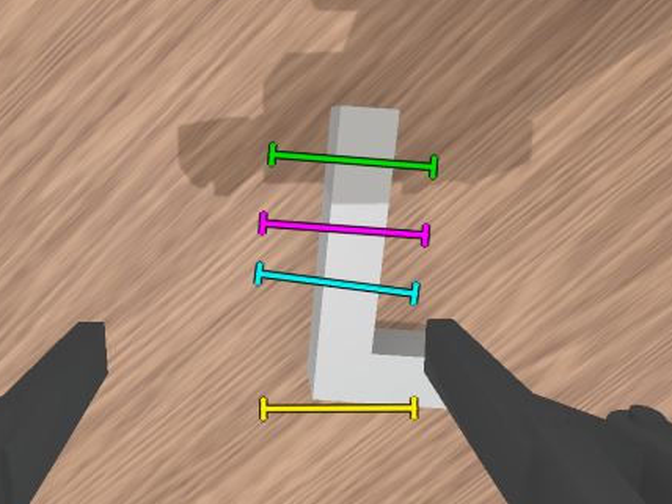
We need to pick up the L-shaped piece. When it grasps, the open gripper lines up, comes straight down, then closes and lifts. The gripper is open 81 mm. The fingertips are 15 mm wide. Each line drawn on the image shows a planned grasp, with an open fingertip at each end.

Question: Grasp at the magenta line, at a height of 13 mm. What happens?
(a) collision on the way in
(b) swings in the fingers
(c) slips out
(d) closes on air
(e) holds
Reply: e
